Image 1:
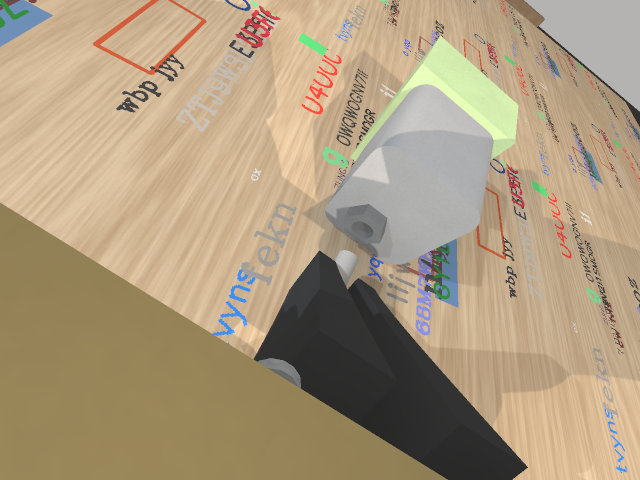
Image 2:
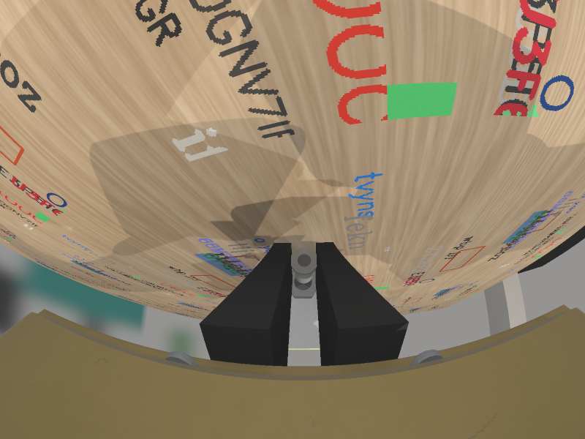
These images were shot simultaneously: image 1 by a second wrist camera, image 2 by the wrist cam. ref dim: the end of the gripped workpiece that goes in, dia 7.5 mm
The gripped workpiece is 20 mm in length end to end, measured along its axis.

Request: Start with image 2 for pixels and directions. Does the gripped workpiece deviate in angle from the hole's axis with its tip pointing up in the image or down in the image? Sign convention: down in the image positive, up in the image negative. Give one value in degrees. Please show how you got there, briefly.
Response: Tip at (303, 275)
20 mm back along its center line: (304, 260)
If it were straight, that would be at (304, 260)
The difference has a component of 0.0 px down in the image
At about 2.58 px/mm, that's 0.0 / 2.58 = 0.0 mm
Its tail end leans asin(0.0 / 20) = 0° that way
Answer: 0
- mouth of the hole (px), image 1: (362, 230)
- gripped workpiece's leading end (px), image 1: (348, 257)
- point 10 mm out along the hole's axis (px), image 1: (352, 248)
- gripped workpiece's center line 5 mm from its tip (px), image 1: (342, 268)
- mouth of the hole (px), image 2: (303, 281)
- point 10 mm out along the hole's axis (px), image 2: (303, 276)
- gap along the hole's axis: 14.6 mm
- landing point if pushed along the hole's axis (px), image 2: (303, 282)
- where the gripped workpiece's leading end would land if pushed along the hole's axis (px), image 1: (362, 229)
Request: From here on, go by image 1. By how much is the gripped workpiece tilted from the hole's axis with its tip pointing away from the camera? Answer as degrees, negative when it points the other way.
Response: 0
